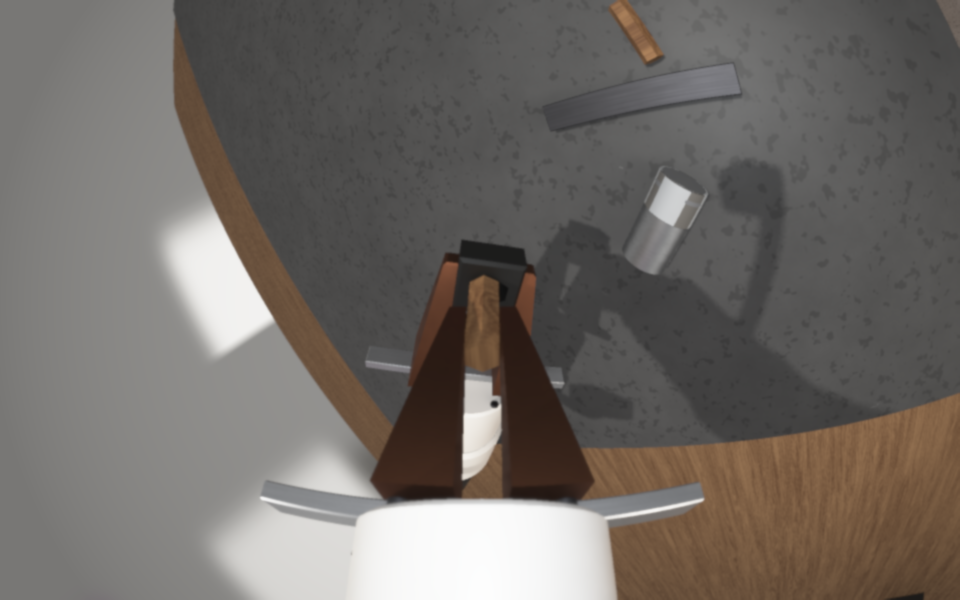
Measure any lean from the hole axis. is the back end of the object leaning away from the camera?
no
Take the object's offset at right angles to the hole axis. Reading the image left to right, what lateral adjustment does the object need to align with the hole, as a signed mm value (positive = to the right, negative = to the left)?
+4 mm
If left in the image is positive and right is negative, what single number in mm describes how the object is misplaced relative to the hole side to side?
+4 mm
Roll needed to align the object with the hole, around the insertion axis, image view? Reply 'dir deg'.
cw 12
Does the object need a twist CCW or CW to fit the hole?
It needs a 12° twist CW.
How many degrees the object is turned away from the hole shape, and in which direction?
12° counterclockwise
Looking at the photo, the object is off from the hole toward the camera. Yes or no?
Yes
